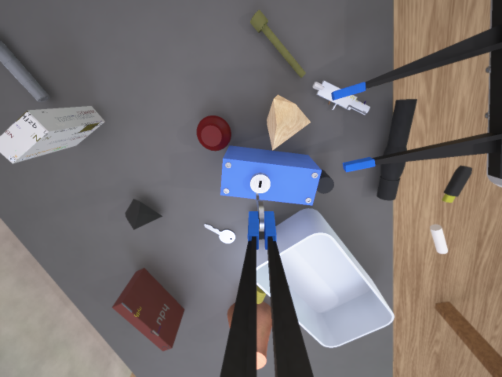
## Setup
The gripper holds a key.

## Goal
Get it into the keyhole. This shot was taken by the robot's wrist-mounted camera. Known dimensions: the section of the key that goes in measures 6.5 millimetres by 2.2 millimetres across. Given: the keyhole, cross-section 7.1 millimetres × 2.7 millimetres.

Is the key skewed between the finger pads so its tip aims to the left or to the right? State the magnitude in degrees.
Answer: left, 4 degrees

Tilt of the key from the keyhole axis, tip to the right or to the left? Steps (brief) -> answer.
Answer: Tip at (256, 194)
30 mm back along its center line: (259, 211)
If it were straight, that would be at (257, 212)
The difference has a component of 2.7 px to the right
At about 1.41 px/mm, that's 2.7 / 1.41 = 1.9 mm
Its back end leans asin(1.9 / 30) = 4° that way, so its tip points to the left
=> left
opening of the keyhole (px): (260, 184)
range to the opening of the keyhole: 19.6 cm
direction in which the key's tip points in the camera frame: [-0.05, -0.38, 0.92]
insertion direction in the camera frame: [0.02, -0.40, 0.91]
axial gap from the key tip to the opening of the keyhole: 19.3 mm
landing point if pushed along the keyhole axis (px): (256, 185)
